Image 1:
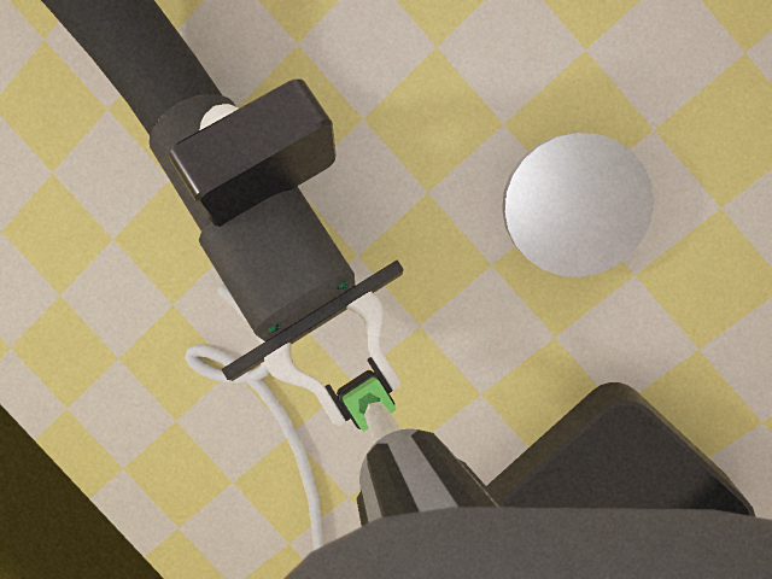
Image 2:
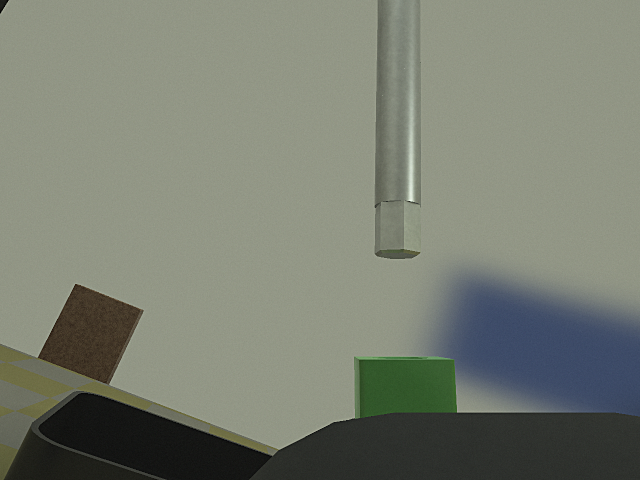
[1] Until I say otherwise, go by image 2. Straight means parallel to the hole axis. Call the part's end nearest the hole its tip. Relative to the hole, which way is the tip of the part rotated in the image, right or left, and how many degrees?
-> Left, 2 degrees
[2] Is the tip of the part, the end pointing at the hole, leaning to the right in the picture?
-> No
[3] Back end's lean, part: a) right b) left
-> a
